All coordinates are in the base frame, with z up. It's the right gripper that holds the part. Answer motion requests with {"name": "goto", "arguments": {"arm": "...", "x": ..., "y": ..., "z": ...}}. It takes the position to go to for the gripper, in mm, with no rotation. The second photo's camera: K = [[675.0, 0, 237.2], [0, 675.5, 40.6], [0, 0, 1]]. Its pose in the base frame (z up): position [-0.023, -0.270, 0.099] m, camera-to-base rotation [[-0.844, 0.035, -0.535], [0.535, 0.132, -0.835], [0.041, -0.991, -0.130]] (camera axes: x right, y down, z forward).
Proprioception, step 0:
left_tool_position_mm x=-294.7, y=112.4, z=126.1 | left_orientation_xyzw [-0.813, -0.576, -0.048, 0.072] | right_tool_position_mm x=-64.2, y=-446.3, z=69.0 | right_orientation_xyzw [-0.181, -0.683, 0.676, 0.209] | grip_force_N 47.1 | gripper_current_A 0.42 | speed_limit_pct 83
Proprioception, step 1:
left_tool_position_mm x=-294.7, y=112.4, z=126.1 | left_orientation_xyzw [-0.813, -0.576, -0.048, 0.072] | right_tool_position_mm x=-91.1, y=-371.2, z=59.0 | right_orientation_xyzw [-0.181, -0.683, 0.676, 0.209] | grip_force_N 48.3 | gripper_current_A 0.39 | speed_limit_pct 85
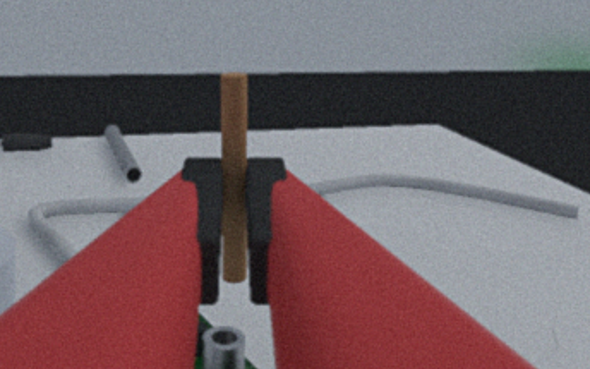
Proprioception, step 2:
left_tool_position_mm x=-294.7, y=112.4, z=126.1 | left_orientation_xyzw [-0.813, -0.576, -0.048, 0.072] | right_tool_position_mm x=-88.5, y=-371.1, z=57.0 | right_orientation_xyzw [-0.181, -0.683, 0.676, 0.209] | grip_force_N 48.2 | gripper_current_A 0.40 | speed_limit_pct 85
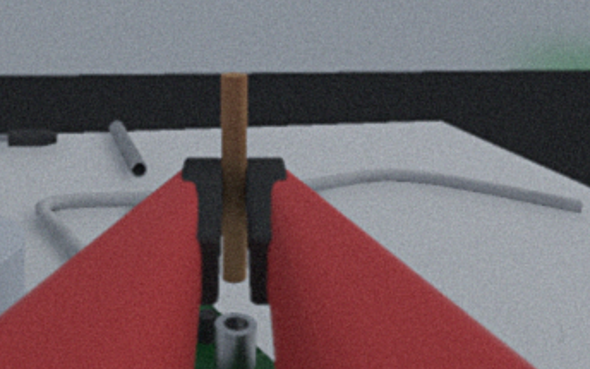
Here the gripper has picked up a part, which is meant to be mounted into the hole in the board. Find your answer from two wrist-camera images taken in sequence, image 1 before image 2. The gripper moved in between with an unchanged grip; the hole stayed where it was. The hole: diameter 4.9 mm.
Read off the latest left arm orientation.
[-0.813, -0.576, -0.048, 0.072]
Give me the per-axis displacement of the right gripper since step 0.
x=-24.3, y=75.2, z=-12.0
